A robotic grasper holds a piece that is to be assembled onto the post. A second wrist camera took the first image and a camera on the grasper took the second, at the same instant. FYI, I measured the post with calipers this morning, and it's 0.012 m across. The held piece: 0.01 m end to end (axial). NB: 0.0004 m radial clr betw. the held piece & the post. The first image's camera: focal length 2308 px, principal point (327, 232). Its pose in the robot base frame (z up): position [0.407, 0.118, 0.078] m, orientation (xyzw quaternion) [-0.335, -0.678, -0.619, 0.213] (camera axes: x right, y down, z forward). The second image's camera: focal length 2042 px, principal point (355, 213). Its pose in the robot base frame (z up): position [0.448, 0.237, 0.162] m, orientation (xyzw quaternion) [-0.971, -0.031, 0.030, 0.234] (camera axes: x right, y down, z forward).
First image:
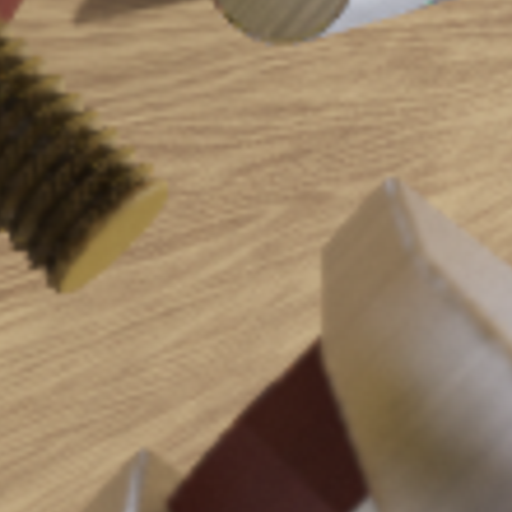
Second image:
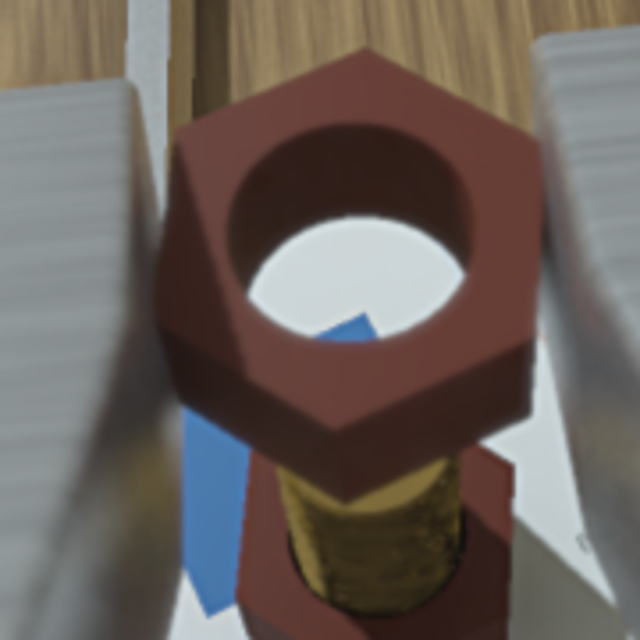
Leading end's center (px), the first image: (267, 400)
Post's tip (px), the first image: (115, 240)
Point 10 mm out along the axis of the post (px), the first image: (209, 335)
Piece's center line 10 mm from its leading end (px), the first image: (365, 496)
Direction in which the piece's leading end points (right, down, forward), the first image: [-0.71, -0.69, 0.10]
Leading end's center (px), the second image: (359, 319)
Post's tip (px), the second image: (365, 428)
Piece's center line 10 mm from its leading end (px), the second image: (350, 230)
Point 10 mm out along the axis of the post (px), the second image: (358, 365)
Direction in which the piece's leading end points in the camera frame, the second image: [0.05, 0.49, 0.87]
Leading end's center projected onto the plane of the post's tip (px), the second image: (370, 427)
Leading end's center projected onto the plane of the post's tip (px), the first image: (113, 243)
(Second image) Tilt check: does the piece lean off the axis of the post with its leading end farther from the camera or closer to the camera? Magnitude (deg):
3° closer
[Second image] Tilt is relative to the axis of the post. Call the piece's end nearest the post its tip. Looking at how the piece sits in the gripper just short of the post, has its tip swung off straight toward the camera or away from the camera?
Its tip has swung 3° toward the camera.
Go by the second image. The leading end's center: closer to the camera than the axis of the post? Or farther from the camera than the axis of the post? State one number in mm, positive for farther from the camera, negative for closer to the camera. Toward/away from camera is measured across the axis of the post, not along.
0
